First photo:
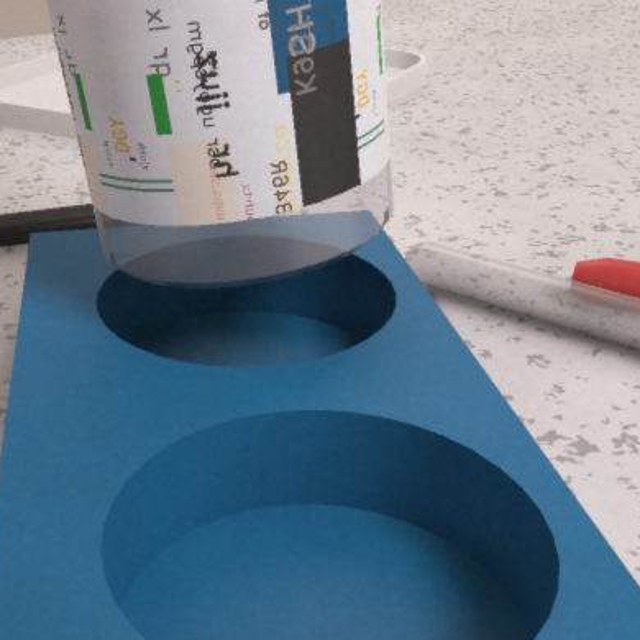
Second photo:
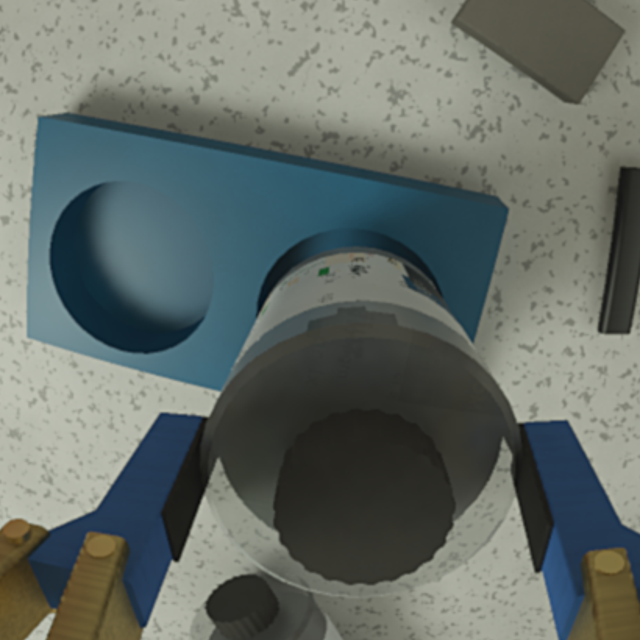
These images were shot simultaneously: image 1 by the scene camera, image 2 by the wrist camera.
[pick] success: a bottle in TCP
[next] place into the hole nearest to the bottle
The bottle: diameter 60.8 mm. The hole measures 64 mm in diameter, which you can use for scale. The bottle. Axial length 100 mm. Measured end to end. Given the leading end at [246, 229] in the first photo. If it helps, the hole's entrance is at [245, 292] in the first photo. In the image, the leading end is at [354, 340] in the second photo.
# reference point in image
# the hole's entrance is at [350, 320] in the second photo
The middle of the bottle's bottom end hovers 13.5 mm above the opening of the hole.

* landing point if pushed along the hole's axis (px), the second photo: [356, 324]
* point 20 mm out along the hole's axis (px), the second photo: [346, 345]
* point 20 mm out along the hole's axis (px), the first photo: [244, 203]
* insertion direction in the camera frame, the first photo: [0.03, 0.85, 0.52]
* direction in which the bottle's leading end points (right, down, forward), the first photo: [0.16, 0.85, 0.50]

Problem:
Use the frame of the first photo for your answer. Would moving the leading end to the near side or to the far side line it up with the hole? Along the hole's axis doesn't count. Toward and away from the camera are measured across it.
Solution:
near side
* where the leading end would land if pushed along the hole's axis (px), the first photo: [247, 287]
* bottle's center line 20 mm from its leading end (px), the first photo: [233, 135]

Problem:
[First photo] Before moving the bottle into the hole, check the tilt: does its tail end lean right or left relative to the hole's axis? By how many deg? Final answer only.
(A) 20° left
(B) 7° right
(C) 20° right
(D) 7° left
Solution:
D

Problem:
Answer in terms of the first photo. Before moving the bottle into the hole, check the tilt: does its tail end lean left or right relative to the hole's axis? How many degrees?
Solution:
left, 7°

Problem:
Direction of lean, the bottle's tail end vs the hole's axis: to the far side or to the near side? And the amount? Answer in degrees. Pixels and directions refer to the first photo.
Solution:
far side, 1°

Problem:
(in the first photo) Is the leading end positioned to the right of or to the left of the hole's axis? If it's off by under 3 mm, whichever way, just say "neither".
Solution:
neither
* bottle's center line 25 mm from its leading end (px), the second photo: [356, 367]
